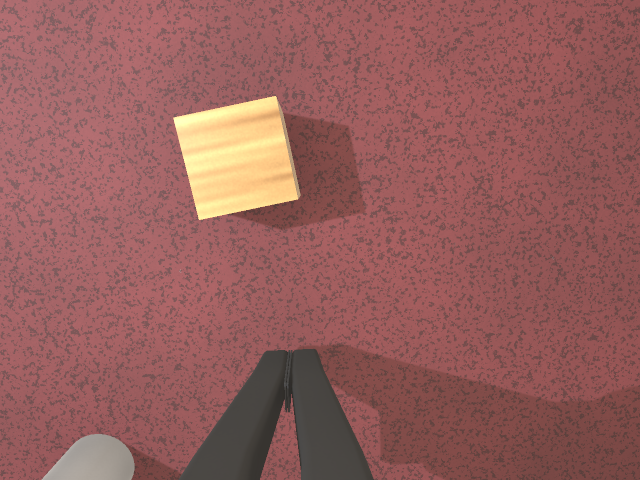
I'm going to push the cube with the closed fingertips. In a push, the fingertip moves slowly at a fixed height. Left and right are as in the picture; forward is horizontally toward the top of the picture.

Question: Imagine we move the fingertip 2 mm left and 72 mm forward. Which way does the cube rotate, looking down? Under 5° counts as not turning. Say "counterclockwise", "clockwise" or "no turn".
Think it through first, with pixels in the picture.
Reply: The push goes from (290, 362) to (283, 167).
In the picture, it goes mostly up.
The center of mass is at (244, 161).
The push's line passes right of the center of mass.
Pushing up, right of the center of mass, turns it counterclockwise.
Answer: counterclockwise
